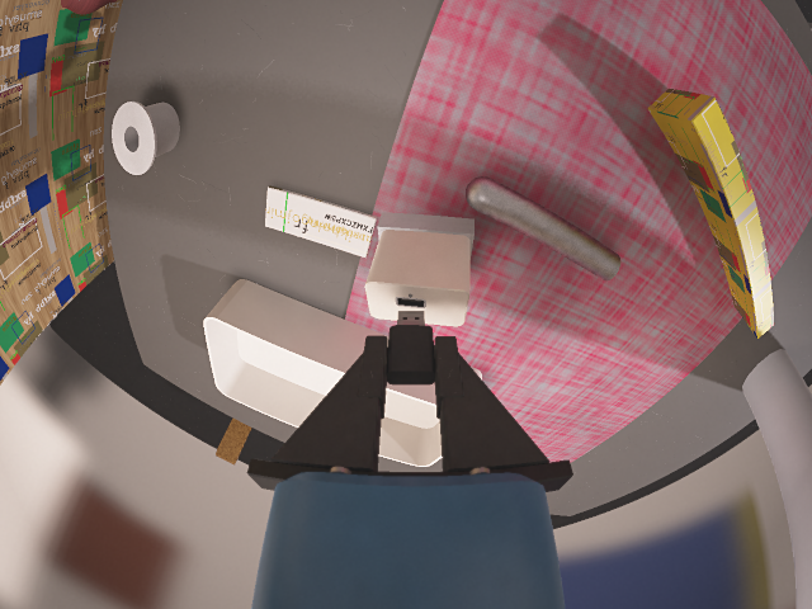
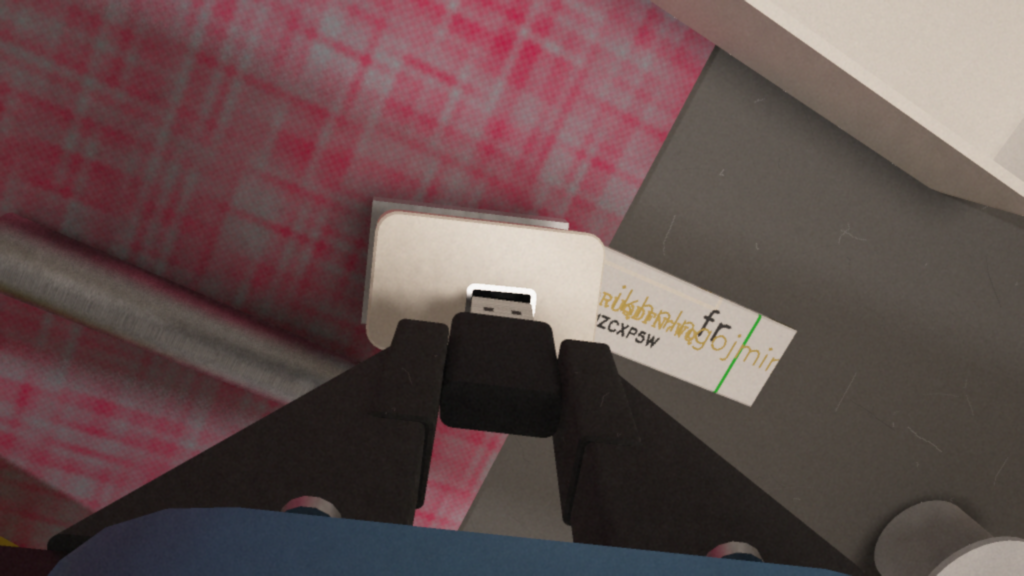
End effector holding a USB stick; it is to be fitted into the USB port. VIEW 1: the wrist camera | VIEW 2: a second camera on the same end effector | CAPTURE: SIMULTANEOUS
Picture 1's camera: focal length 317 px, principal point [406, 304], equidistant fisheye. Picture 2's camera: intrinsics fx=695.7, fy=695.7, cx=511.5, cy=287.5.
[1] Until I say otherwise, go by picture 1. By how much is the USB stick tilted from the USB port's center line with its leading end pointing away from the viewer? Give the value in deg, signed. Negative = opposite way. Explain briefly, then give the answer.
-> If it were straight, the USB stick would be seen about 54° from end-on
It's seen about 39° from end-on
Its tail end leans 54 - 39 = 15° toward the viewer, so its leading end points away from the viewer
=> 15
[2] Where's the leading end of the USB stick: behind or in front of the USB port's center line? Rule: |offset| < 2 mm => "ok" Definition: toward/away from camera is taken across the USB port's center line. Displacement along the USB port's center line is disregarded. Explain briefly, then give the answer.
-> Picture 1: leading end at [411, 314], USB port at [410, 302]
Picture 2: leading end at [500, 310], USB port at [500, 303]
Let g be the gap along the axis, d the offset away from picture 1's camera, and s the offset to the right in picture 1
s ≈ 1.1 mm
In picture 1 it looks 5.3 mm out along the axis: 0.79 g + 0.62 d = 5.3
In picture 2 it looks 1.0 mm across the axis (down is positive): -0.88 d + 0.47 s = 1.0
Solving: g = 7.1 mm, d = -0.5 mm
=> ok
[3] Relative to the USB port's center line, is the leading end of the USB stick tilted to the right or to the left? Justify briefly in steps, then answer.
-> Leading end at [411, 314]
30 mm back along its center line: [410, 362]
If it were straight, that would be at [401, 373]
The difference has a component of 7.7 px to the right
At about 2.52 px/mm, that's 7.7 / 2.52 = 3.1 mm
Its tail end leans asin(3.1 / 30) = 6° that way, so its leading end points to the left
=> Left
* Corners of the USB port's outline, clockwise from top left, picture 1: [397, 297], [424, 300], [423, 307], [397, 304]
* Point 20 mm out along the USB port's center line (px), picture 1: [404, 338]
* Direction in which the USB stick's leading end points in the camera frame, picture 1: [0.01, -0.60, 0.80]
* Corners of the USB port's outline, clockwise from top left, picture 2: [472, 288], [531, 294], [528, 318], [469, 313]
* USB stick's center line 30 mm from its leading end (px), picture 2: [500, 383]
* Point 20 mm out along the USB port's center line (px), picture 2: [519, 319]
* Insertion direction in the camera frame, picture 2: [-0.18, -0.12, 0.98]
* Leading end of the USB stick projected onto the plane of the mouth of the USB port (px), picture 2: [495, 304]
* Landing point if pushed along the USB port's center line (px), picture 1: [413, 302]
